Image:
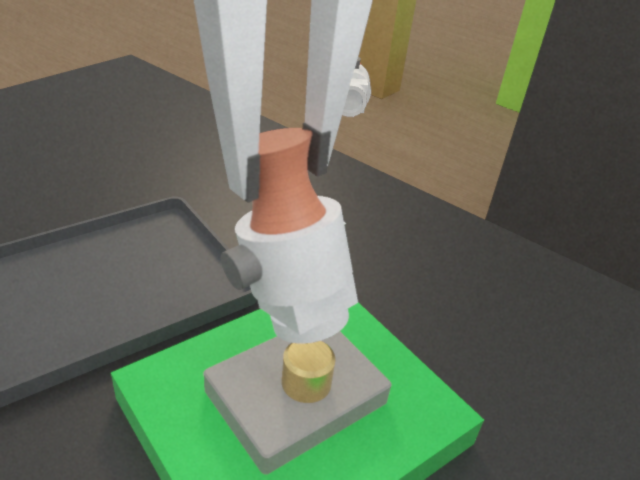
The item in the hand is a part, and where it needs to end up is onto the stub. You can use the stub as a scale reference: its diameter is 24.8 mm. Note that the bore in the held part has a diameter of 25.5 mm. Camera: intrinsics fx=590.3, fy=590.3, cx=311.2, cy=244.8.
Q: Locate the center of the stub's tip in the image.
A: [309, 354]

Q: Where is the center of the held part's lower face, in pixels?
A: [311, 321]

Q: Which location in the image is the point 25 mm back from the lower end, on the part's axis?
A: [300, 272]

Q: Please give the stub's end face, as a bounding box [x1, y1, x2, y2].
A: [287, 338, 331, 371]

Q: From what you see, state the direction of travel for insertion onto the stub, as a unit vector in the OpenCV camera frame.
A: [-0.08, 0.79, 0.61]

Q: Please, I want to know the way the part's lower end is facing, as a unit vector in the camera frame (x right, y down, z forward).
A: [0.19, 0.89, 0.42]

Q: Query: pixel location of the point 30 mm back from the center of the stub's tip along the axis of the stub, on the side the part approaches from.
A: [315, 308]

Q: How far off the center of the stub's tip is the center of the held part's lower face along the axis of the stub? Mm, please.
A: 23.6 mm

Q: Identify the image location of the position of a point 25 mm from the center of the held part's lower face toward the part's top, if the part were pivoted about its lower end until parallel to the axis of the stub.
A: [316, 278]

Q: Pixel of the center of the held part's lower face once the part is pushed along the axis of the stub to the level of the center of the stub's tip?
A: [307, 356]

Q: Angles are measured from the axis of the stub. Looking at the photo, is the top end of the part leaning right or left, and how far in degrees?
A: Left, 16°

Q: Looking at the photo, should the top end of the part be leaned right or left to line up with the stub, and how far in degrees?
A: Right, 16°

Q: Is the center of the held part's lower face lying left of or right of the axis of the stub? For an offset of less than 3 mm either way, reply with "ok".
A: ok

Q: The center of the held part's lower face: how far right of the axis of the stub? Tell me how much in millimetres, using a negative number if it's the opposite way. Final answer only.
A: -1.2

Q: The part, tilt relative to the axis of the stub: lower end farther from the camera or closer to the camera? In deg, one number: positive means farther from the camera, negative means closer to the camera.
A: -11

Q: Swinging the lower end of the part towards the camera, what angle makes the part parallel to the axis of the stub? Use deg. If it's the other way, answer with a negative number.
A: -11
